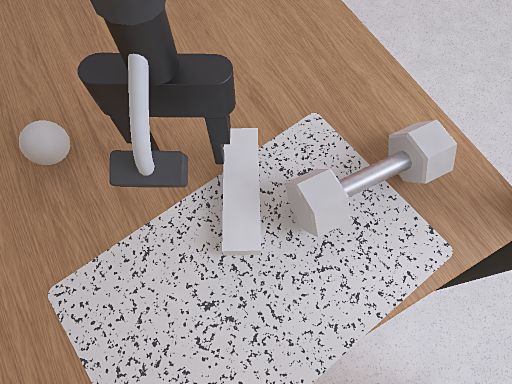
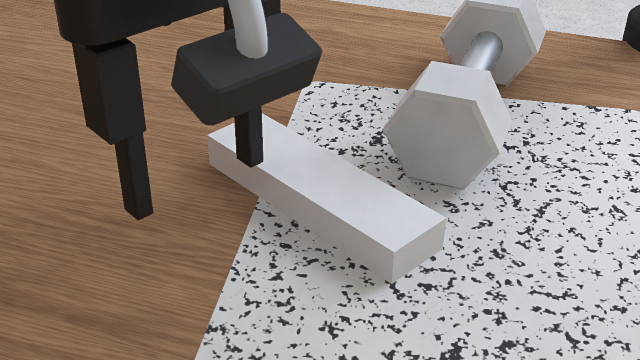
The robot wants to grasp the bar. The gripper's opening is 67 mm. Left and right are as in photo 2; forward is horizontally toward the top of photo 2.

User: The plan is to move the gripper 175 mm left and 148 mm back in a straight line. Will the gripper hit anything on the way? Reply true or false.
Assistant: true
